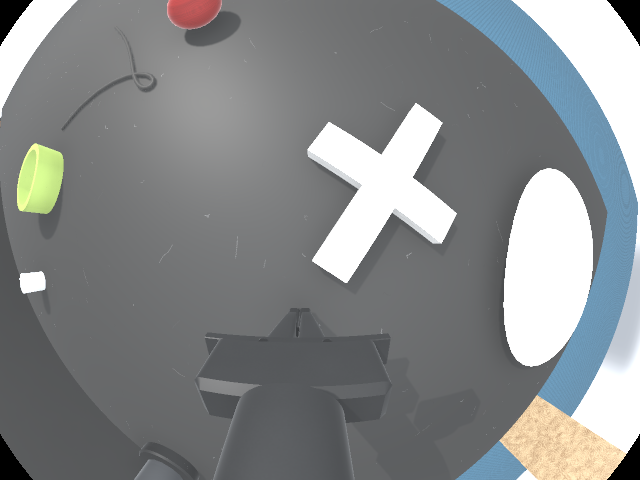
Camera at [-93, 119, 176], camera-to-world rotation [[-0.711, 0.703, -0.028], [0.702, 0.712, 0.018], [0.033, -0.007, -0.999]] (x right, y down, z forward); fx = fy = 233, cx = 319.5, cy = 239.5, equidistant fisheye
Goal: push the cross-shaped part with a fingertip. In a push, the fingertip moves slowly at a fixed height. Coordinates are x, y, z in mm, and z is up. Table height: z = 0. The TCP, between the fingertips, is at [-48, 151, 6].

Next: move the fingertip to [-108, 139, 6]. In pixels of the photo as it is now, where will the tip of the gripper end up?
[346, 246]

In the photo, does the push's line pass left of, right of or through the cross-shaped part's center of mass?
Through it

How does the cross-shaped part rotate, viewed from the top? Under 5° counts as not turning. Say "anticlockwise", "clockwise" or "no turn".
no turn
